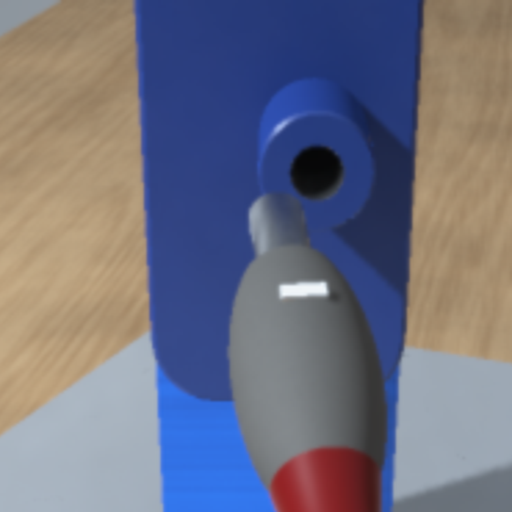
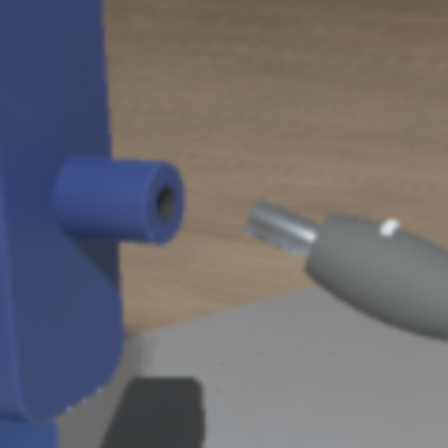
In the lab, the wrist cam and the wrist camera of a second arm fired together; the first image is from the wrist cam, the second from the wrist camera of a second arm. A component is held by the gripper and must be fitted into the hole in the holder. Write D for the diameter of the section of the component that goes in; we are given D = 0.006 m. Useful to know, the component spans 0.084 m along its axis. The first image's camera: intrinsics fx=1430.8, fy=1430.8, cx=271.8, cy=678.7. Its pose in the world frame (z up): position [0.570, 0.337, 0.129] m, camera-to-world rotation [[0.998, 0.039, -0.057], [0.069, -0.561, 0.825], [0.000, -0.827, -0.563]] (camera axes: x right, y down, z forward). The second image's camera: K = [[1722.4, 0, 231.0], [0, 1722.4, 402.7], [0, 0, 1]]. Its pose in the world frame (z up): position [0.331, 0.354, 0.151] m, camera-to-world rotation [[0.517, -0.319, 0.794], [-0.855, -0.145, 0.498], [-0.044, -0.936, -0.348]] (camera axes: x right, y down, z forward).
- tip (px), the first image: (276, 214)
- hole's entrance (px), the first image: (317, 173)
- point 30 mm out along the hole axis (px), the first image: (324, 253)
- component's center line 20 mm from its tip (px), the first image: (299, 342)
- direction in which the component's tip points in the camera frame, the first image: [-0.11, -0.82, 0.57]
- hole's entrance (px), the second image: (166, 203)
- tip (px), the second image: (253, 215)
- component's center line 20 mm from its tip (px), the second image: (367, 265)
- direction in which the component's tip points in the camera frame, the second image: [-0.89, -0.41, 0.19]
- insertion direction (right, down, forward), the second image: [-0.89, -0.12, 0.44]
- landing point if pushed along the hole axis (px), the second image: (151, 207)
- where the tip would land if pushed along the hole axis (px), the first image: (275, 167)
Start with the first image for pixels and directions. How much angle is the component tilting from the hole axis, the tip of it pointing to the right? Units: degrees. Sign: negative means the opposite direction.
-7
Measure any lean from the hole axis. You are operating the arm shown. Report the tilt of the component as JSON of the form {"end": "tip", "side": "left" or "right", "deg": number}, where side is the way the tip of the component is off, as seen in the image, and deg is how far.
{"end": "tip", "side": "left", "deg": 7}
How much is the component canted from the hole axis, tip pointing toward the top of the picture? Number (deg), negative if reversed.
21
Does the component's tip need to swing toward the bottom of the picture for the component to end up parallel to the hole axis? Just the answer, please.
yes
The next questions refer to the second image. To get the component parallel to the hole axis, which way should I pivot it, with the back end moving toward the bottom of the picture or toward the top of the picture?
up
